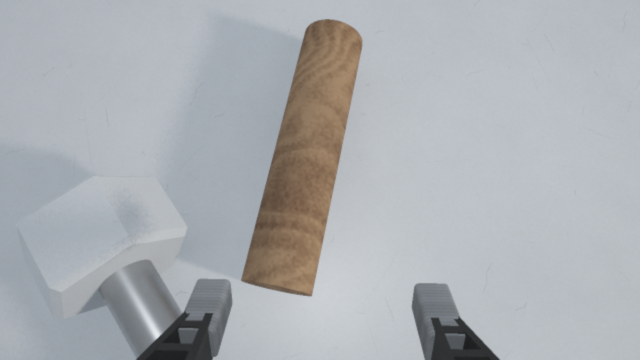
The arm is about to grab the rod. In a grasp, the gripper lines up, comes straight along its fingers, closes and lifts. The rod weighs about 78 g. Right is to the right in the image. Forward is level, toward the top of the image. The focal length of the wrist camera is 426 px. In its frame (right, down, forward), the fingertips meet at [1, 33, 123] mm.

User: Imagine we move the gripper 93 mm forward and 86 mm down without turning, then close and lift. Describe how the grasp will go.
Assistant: It's held firmly, and lifts cleanly.

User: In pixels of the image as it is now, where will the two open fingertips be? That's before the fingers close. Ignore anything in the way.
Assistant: [274, 130] and [369, 132]

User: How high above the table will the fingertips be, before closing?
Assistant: 10 mm

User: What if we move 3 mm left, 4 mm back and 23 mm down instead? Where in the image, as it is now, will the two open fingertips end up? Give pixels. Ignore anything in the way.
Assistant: [234, 310] and [389, 313]

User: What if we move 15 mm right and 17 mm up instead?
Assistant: [280, 286] and [488, 290]

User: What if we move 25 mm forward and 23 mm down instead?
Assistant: [249, 225] and [394, 228]

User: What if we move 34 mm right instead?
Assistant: [350, 292] and [531, 295]
